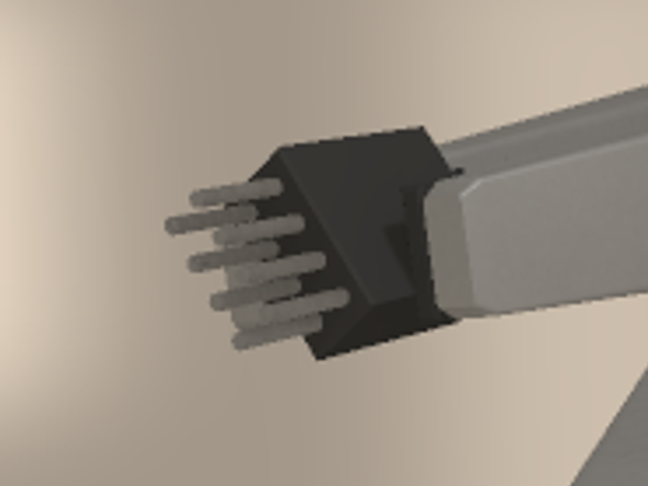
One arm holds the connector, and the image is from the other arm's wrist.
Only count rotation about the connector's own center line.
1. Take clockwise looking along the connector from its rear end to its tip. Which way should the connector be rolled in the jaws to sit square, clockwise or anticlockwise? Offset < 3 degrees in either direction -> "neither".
Anticlockwise
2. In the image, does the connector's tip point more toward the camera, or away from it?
Toward
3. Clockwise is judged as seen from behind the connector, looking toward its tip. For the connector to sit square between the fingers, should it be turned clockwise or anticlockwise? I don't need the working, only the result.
Anticlockwise
